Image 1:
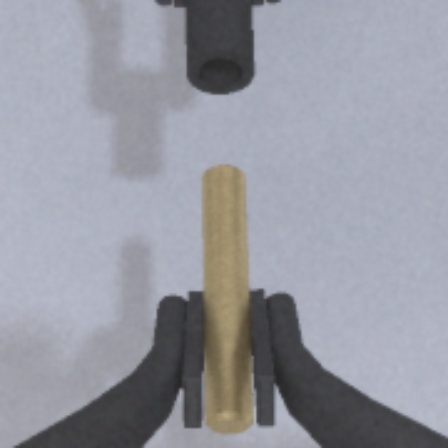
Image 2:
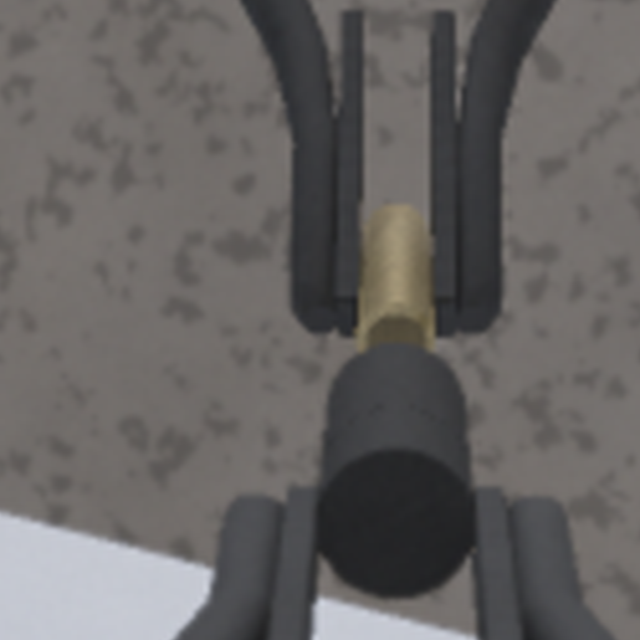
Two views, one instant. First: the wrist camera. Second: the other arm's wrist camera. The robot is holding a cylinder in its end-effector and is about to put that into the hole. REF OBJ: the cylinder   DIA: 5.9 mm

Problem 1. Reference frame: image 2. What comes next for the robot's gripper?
It's lined up and straight, so push it straight in.
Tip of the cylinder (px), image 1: (223, 174)
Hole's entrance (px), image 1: (220, 73)
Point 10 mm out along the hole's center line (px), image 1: (222, 131)
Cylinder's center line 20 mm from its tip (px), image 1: (226, 306)
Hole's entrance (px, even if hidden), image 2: (396, 410)
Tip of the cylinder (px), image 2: (395, 343)
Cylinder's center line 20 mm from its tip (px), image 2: (396, 279)
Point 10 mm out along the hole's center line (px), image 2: (396, 370)
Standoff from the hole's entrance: 17 mm
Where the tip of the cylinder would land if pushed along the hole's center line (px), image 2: (395, 409)
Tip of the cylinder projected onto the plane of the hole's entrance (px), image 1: (221, 72)
